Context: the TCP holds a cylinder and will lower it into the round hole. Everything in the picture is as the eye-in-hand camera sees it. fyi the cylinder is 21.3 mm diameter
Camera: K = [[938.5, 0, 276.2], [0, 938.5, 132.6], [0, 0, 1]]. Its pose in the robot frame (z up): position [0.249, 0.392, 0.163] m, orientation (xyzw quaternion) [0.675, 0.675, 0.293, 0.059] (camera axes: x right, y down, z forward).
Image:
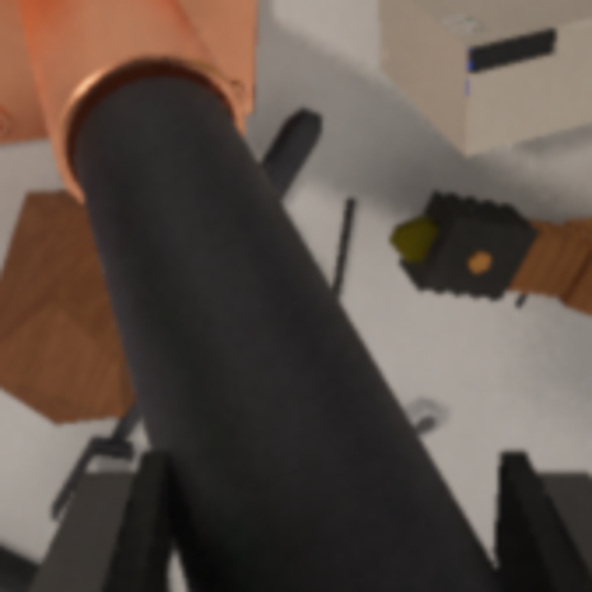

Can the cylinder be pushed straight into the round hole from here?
Yes. It's lined up and straight, so push it straight in.
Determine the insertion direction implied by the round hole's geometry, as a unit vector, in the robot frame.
[0.00, 0.00, -1.00]
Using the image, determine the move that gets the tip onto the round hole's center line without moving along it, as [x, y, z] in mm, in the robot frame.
[0.0, 0.0, 0.0]
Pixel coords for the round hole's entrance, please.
[153, 142]
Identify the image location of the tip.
[153, 143]
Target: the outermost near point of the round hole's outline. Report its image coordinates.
[122, 71]
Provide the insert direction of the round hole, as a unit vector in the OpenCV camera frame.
[-0.32, -0.47, 0.82]
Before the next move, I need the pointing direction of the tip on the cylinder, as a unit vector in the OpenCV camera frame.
[-0.31, -0.47, 0.82]
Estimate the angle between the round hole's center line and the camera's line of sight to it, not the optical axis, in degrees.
32 degrees
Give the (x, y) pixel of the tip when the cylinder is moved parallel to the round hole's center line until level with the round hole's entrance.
[153, 142]
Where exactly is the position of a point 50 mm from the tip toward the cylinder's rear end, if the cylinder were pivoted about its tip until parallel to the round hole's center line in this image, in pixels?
[272, 418]
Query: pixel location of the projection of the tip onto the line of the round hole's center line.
[153, 143]
